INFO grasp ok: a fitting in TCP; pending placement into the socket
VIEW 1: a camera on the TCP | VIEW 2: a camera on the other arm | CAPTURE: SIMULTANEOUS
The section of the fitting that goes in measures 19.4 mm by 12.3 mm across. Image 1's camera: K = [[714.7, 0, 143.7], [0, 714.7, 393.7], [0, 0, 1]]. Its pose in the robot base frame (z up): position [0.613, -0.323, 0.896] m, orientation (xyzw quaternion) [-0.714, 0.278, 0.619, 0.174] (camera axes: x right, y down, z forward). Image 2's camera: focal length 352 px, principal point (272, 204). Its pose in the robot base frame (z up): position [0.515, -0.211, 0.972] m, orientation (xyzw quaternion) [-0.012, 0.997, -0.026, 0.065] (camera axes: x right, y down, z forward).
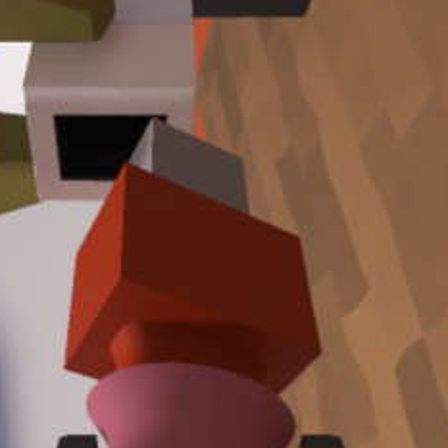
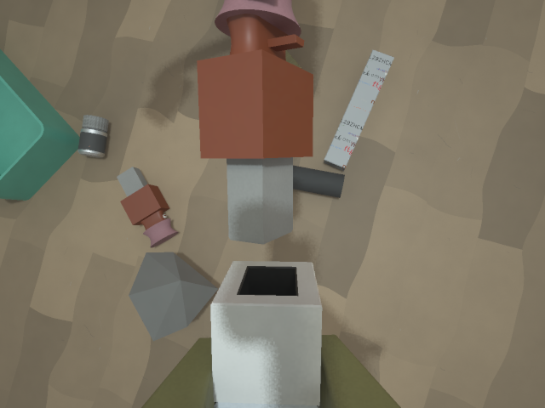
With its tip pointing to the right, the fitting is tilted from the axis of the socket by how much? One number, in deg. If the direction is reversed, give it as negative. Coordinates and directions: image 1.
0

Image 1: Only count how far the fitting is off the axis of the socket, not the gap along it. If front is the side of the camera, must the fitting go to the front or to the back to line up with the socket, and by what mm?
To the back, 3.5 mm.

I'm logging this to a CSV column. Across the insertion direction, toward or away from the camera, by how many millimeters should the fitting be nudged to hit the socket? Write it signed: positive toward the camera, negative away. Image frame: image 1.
-3.5

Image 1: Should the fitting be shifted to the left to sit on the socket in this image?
Yes

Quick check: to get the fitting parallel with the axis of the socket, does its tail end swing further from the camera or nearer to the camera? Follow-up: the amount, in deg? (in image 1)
1° further

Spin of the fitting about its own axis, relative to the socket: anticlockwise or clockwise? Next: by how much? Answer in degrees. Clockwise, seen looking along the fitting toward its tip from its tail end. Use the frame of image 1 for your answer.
26° clockwise

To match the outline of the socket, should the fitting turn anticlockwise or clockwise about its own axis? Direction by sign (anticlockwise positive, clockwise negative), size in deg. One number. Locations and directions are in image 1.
26

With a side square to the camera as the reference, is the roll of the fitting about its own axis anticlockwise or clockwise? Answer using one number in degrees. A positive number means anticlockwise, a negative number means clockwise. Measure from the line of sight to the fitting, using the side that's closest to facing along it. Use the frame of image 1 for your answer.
-30
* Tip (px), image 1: (183, 162)
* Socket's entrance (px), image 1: (111, 149)
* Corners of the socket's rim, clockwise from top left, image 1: (55, 116), (165, 116), (164, 179), (62, 179)
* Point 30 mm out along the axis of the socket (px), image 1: (104, 245)
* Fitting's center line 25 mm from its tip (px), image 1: (186, 246)
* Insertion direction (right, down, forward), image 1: [0.01, -0.79, 0.62]
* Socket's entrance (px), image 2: (269, 279)
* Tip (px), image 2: (262, 235)
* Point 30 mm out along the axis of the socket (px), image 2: (269, 173)
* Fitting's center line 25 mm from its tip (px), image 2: (261, 157)
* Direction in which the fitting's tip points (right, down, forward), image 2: [0.01, 0.99, 0.14]
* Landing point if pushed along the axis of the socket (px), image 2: (262, 263)
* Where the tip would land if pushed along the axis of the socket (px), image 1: (182, 135)

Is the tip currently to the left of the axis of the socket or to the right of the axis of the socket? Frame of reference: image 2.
Left

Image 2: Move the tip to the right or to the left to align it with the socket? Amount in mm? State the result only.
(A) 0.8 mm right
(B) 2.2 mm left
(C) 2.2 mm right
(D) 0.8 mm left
C
